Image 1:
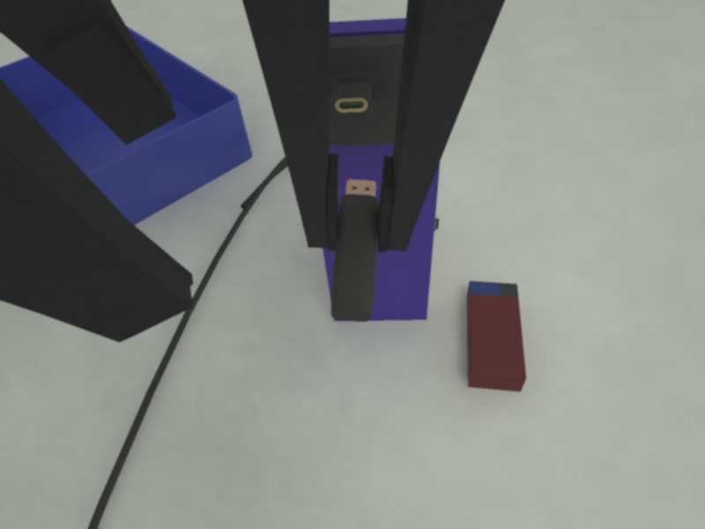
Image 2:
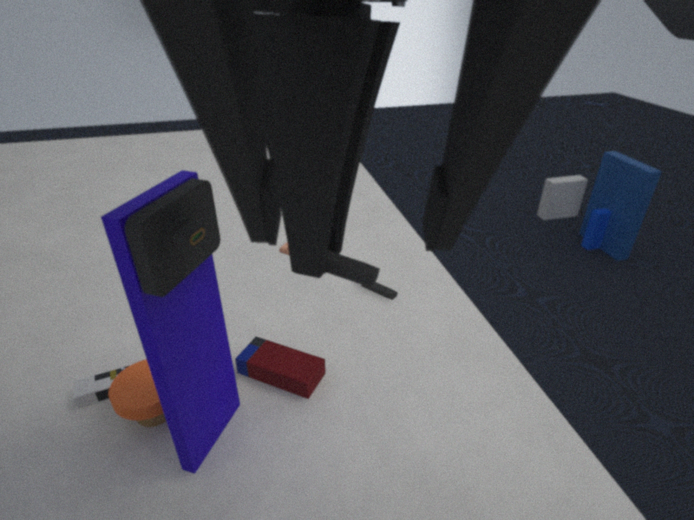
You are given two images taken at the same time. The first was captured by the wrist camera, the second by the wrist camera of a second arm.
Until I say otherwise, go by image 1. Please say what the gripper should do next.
Tilt the held plug's rear end 2° right and 8° towards the camera, pivoting on its tip. Twist it 5° counterclockwise, as seen from its rear end. Move the held plug 4 mm left. Then slide it straight in.
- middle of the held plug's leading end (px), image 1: (361,182)
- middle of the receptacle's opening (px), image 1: (351,105)
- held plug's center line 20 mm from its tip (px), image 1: (357,240)
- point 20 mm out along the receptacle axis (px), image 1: (349,140)
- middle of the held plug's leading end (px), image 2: (283,246)
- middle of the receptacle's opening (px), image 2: (197,236)
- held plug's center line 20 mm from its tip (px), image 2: (325,260)
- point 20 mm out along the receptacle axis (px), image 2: (237,243)
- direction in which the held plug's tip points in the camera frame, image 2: [-0.92, -0.30, 0.23]
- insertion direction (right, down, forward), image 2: [-0.95, -0.16, 0.26]
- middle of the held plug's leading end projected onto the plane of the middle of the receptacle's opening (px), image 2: (202,232)
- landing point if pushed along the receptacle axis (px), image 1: (362,105)
